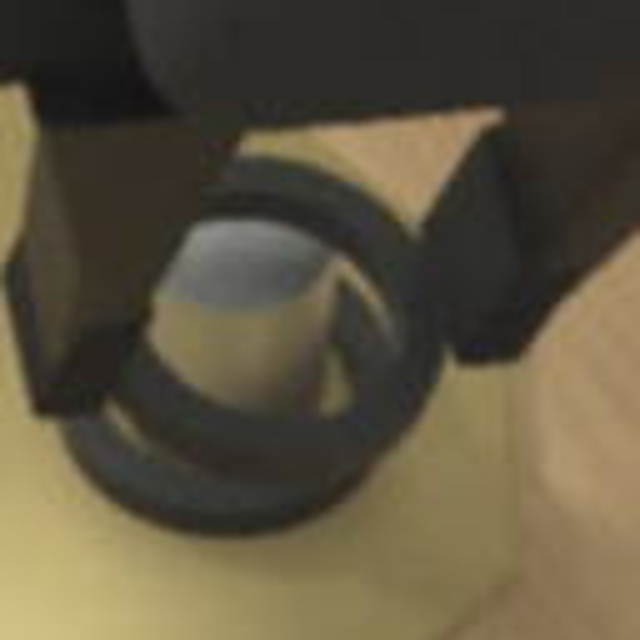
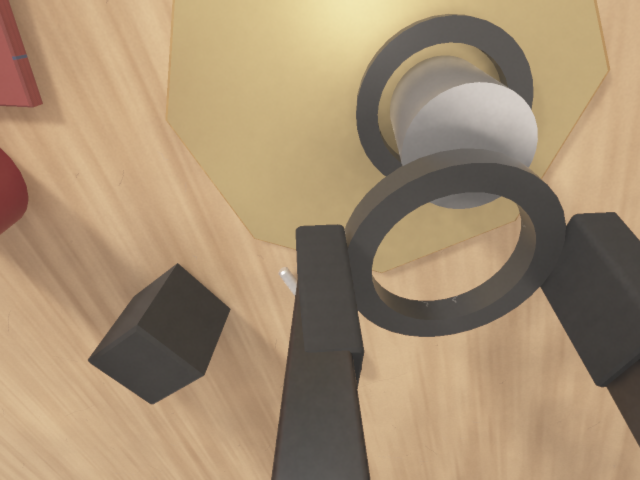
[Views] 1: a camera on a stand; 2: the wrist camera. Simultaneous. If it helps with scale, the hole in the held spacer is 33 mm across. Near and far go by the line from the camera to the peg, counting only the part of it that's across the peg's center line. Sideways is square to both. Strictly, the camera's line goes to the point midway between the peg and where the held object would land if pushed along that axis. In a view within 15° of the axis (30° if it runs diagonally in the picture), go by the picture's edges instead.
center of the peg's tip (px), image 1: [234, 230]
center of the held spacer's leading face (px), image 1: [259, 332]
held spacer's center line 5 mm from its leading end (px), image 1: [268, 308]
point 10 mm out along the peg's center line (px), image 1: [237, 179]
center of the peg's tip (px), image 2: [467, 151]
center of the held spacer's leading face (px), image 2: [443, 245]
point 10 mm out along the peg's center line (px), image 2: [481, 170]
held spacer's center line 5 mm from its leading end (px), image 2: [450, 260]
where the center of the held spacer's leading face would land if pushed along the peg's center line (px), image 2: [439, 233]
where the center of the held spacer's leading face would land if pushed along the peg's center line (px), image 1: [257, 356]
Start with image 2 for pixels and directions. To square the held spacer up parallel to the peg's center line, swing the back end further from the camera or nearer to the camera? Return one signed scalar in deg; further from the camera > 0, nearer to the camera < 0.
-8
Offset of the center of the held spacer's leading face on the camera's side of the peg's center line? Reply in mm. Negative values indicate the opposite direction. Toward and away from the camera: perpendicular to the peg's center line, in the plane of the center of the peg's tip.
-15.3
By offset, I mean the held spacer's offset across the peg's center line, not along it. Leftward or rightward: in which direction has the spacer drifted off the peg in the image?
Leftward
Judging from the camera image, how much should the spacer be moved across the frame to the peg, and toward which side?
12.1 mm toward the right
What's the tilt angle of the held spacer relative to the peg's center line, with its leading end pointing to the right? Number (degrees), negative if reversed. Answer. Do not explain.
-5
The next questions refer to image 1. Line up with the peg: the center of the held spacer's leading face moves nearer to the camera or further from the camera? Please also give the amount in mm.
19.1 mm further
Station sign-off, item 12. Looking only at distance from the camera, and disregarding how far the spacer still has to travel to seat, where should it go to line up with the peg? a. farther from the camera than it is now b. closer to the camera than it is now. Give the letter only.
a
